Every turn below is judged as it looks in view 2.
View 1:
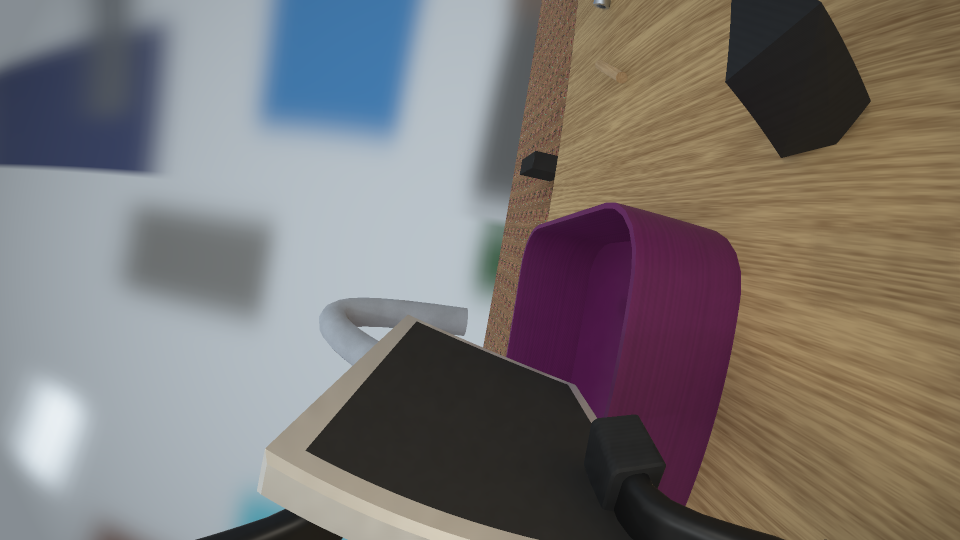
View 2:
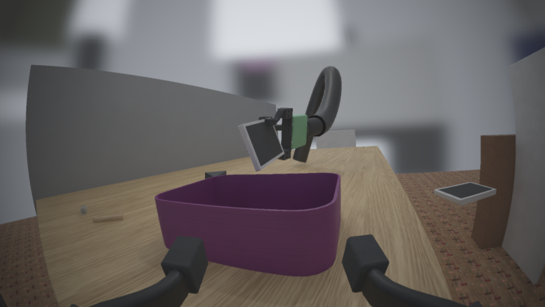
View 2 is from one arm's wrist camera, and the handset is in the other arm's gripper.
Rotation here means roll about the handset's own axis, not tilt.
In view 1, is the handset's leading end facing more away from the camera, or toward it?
away

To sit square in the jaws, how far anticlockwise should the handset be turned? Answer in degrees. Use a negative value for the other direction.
-24

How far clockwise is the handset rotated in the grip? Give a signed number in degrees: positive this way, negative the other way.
-24
